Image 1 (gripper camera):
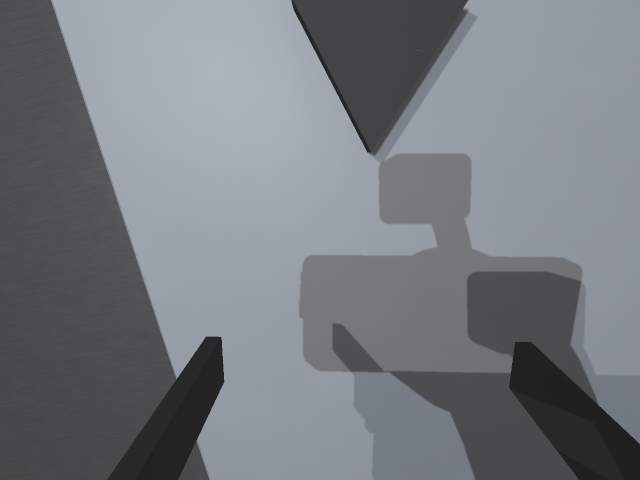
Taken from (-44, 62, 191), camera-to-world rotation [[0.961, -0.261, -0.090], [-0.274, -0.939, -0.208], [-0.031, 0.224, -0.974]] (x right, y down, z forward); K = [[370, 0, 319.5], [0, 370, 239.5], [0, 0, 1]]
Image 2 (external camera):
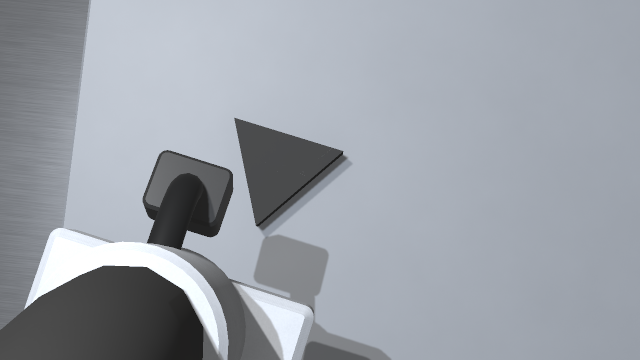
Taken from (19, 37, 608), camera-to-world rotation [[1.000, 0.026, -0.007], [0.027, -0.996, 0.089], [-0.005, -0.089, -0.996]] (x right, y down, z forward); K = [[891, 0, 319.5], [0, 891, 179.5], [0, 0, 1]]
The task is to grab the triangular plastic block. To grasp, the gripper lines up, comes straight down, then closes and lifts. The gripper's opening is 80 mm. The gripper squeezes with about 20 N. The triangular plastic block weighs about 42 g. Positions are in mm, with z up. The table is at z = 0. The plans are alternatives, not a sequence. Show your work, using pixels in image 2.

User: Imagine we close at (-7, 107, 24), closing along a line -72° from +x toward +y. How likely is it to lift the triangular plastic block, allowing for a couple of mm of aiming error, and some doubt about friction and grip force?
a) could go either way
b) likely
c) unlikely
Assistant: Open fingertips: (269, 95) and (303, 210)
Their height above the table: 24 mm
Way in: clear.
Between the pads: nothing. They close 5 mm short of it.
Answer: c

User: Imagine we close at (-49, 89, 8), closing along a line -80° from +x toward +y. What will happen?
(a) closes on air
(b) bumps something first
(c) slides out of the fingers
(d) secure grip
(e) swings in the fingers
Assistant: Open fingertips: (217, 121) and (233, 238)
Their height above the table: 8 mm
Way in: clear.
Between the pads: nothing. They close 6 mm to the side of it.
Answer: a
